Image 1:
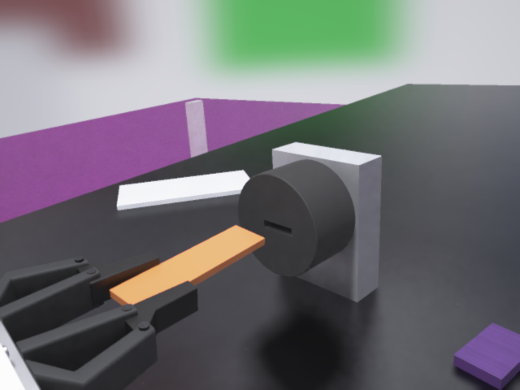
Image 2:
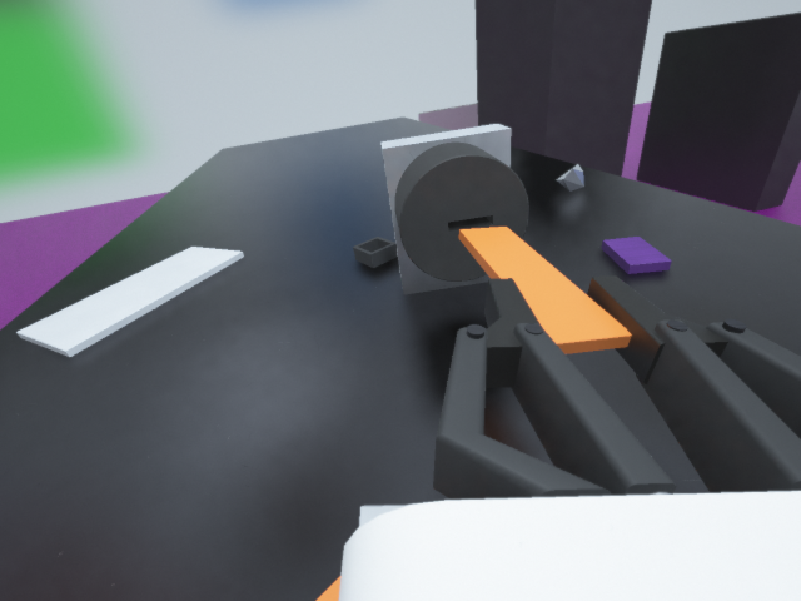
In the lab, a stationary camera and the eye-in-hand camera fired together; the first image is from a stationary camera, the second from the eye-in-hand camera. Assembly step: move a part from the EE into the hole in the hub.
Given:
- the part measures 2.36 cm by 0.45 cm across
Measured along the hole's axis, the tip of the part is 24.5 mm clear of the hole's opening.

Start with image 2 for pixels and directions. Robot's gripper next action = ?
Tilt the part's rear end 5 degrees to the left, pivoting on its tip. Roll it 7 degrees anticlockwise, as seen from its rear end. Move the part 4 mm toward the bottom of the picture. Then slide it straight in.
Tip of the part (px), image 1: (250, 234)
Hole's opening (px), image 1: (277, 228)
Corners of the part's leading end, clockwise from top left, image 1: (236, 225), (265, 237), (264, 244), (236, 231)
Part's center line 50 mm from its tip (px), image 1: (188, 268)
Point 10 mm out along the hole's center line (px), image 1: (266, 233)
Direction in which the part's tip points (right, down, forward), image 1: [0.65, -0.30, 0.70]
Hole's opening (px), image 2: (470, 223)
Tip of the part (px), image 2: (482, 232)
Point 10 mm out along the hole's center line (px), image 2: (475, 229)
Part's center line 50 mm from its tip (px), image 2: (528, 279)
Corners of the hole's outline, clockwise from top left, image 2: (448, 222), (492, 215), (492, 224), (448, 231)
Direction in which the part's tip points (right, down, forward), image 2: [-0.16, -0.52, 0.84]
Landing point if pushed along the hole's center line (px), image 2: (470, 216)
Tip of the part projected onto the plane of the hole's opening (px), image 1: (277, 222)
